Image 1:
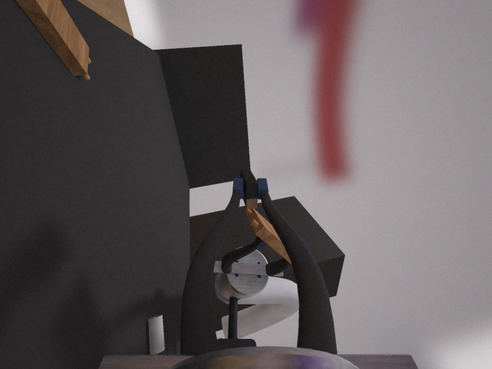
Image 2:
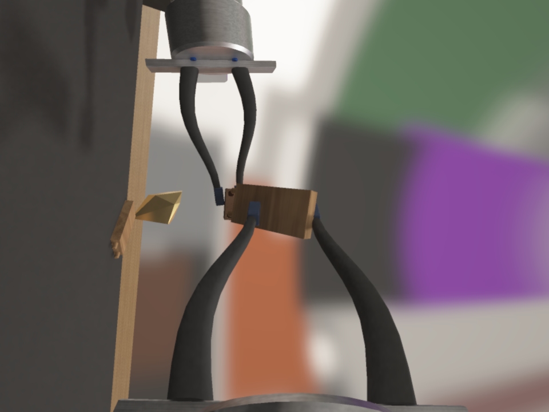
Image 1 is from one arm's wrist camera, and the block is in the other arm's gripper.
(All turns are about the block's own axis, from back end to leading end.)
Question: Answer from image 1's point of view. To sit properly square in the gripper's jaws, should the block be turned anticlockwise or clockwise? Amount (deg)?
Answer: Clockwise, 12°
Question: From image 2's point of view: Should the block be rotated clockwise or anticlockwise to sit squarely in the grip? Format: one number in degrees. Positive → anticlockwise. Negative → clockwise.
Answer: 12
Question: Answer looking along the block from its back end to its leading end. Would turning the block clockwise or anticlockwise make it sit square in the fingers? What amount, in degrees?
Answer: Anticlockwise, 12°
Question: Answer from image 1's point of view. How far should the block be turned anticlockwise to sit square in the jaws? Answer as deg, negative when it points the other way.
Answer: -12
